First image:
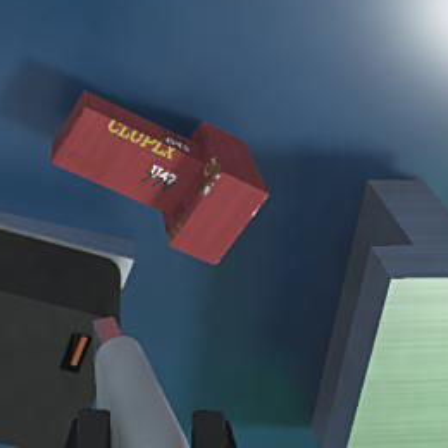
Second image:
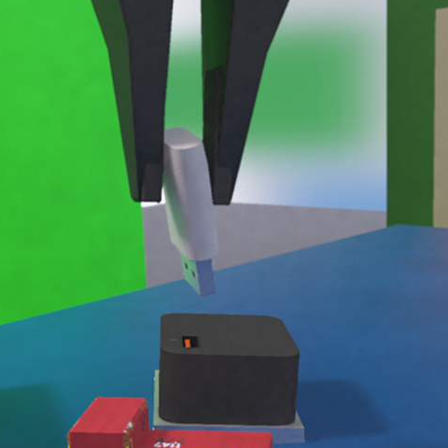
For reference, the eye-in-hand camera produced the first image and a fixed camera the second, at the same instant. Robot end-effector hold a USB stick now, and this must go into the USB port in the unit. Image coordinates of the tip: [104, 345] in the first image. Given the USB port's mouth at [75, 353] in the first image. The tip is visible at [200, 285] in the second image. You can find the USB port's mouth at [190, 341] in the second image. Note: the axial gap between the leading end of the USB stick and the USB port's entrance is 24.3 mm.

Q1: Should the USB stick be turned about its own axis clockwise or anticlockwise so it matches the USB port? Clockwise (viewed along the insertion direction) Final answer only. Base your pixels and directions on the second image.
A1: clockwise
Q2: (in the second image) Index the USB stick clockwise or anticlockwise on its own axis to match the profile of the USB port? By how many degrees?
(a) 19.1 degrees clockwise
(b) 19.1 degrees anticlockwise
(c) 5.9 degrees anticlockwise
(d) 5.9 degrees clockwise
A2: a
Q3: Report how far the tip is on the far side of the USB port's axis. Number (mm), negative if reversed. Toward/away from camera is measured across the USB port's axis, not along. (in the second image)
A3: -28.5
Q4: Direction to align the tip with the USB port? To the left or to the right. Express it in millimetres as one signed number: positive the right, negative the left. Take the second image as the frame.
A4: -2.1
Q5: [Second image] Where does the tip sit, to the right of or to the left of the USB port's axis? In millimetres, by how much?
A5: 2.1 mm right
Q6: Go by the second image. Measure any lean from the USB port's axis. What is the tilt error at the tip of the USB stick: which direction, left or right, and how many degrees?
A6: Right, 9.3°
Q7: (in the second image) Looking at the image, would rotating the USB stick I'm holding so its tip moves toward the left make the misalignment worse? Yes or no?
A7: No
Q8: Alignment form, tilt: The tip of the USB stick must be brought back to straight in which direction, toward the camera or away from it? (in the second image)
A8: The tip must be brought back 18.4° toward the camera.
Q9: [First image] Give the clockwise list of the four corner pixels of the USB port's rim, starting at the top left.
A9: [72, 331], [92, 336], [77, 373], [58, 368]
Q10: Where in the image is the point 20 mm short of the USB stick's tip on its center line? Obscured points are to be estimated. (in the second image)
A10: [190, 220]
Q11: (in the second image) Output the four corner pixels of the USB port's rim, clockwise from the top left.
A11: [181, 335], [197, 336], [199, 347], [182, 347]
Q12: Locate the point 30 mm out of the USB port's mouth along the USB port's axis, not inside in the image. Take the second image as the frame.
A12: [194, 247]
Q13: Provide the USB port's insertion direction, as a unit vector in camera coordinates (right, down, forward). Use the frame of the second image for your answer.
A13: [-0.04, 0.98, 0.18]
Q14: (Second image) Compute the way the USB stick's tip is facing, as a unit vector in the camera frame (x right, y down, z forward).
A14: [0.13, 0.87, 0.47]
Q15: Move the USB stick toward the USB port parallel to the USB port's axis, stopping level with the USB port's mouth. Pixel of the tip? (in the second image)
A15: [196, 370]
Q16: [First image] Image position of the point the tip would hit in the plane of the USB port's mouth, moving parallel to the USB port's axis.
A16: [107, 264]
